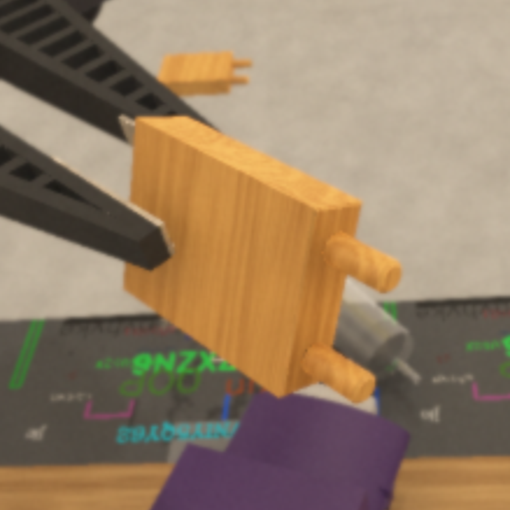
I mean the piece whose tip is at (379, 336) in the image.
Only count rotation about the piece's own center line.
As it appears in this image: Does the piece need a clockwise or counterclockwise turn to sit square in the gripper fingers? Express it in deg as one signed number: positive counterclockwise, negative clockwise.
27

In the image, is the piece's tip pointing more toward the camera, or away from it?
Toward

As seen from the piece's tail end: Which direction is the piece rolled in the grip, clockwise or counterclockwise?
Counterclockwise

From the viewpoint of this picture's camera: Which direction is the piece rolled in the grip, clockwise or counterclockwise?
Clockwise

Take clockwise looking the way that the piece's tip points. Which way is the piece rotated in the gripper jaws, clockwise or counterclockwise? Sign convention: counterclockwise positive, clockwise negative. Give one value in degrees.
27
